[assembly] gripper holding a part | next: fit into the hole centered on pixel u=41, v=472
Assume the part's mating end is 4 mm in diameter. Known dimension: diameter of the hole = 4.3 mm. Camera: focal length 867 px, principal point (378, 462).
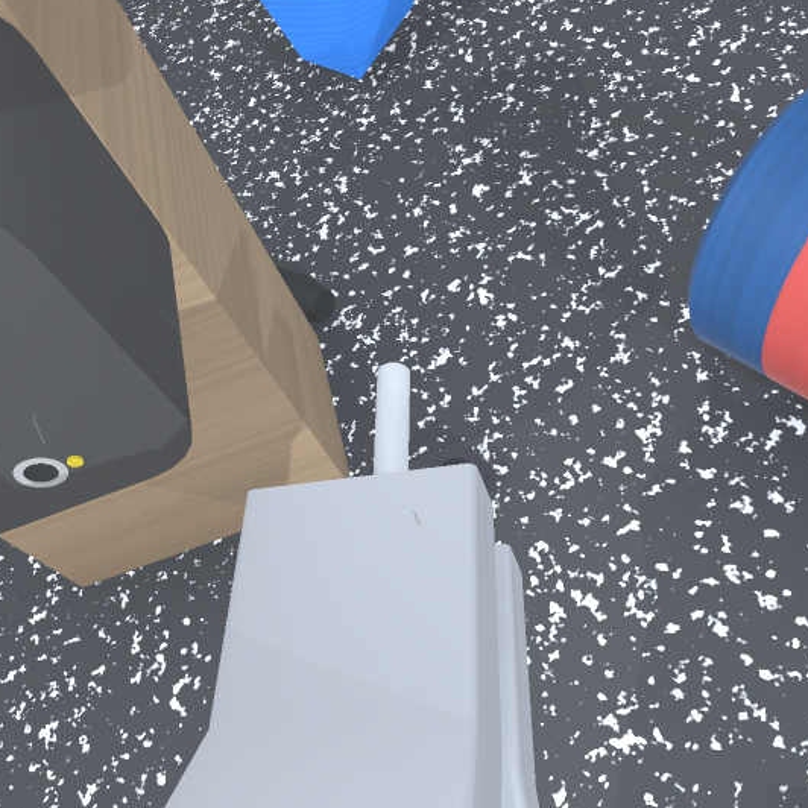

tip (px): (393, 368)
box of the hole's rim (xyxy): [22, 463, 58, 482]
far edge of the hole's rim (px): (45, 481)
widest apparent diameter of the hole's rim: 36 px
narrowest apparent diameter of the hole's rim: 19 px
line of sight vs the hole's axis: 55°
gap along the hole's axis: 0.19 cm
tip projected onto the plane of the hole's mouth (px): (390, 357)
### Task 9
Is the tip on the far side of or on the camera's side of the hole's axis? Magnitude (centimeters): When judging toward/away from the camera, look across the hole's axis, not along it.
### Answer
1.49 cm to the camera's side
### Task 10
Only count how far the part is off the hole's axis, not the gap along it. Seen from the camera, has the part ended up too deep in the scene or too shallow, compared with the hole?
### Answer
Too shallow
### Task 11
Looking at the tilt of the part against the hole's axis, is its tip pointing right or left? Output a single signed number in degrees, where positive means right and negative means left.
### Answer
14
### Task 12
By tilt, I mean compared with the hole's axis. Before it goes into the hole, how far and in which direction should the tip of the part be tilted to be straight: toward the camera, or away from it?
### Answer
5° away from the camera
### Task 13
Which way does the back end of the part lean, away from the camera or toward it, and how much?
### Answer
Away from the camera, 5 degrees.
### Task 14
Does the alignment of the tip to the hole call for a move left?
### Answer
yes
